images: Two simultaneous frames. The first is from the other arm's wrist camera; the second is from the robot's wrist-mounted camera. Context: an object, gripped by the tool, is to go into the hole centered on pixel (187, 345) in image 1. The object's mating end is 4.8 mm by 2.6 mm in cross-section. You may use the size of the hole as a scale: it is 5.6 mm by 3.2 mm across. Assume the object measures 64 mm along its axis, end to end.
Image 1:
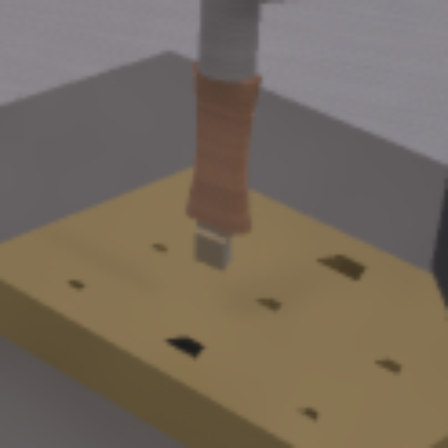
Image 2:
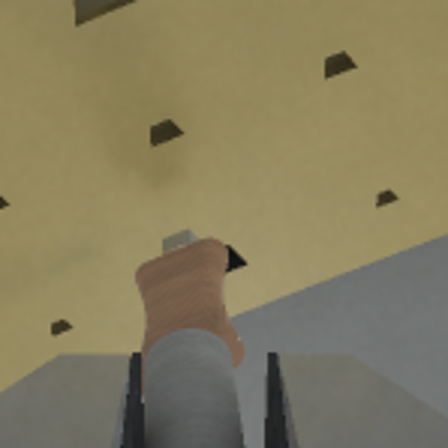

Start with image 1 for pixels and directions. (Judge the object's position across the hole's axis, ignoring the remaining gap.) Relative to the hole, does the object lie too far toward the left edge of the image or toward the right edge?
It lies too far toward the right edge.
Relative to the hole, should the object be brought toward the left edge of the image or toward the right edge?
It should be brought toward the left edge.
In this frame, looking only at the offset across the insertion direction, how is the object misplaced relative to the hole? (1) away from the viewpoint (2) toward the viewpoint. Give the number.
1
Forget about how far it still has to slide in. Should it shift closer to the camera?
Yes
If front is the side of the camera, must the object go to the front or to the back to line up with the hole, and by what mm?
To the front, 7.2 mm.
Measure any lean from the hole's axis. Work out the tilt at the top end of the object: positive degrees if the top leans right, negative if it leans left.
-2°
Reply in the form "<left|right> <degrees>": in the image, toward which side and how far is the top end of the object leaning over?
left 2
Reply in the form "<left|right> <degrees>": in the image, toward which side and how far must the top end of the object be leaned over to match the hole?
right 2
